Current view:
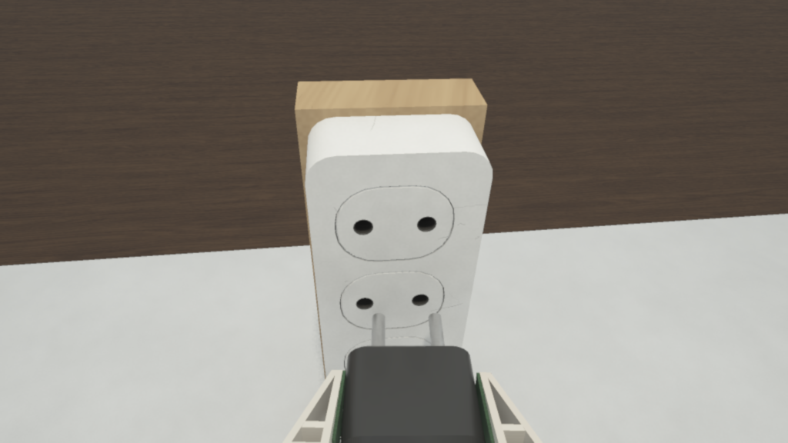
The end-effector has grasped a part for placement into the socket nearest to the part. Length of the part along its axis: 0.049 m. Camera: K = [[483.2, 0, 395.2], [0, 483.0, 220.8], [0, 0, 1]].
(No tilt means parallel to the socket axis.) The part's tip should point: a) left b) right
a
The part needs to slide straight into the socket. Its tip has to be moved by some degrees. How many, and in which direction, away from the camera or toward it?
4 degrees, toward the camera.
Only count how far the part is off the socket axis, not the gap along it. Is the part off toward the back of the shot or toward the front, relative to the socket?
Toward the back
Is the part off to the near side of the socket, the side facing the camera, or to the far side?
far
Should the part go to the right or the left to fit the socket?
It should go to the left.
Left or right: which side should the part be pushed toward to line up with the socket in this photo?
left
